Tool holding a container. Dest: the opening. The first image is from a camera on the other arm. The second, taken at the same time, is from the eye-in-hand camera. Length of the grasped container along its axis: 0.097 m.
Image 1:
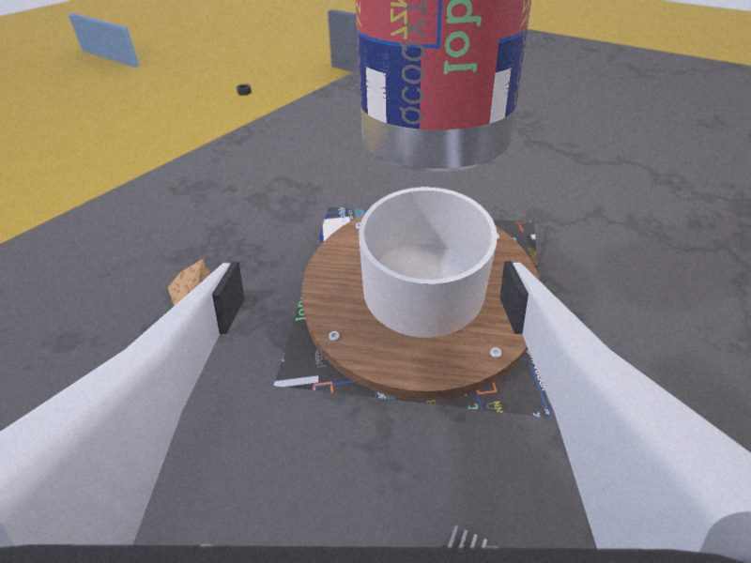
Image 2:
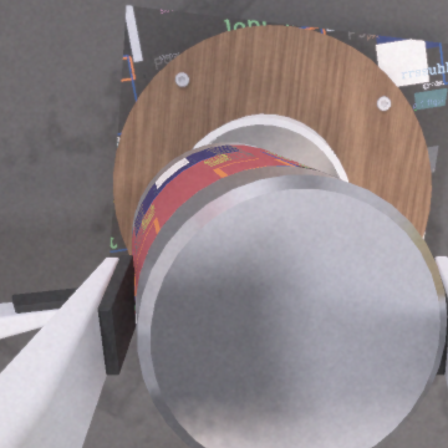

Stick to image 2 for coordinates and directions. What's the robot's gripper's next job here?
Tilt the container's back end 11 degrees to the left, pivoting on its leading end. Move the container 7.3 mm to the right. Then guide it straight in.
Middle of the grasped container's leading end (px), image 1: (435, 141)
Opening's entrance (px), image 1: (427, 231)
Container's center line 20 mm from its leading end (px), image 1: (438, 83)
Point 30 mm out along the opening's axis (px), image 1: (430, 177)
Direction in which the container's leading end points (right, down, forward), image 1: [0.03, 0.78, 0.62]
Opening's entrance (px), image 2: (261, 210)
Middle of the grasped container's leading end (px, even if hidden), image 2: (228, 238)
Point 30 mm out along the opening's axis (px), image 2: (257, 224)
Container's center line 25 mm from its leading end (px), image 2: (240, 254)
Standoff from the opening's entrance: 51.7 mm
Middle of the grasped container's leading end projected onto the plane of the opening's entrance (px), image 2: (240, 211)
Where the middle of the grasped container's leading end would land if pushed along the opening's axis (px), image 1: (428, 242)
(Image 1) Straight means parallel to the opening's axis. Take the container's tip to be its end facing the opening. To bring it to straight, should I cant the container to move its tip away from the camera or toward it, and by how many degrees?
Tip away from the camera, 11°
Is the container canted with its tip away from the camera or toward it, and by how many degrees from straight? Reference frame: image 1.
Tip toward the camera, 11°
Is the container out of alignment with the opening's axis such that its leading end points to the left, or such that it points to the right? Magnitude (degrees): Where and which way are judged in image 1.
1 degree right
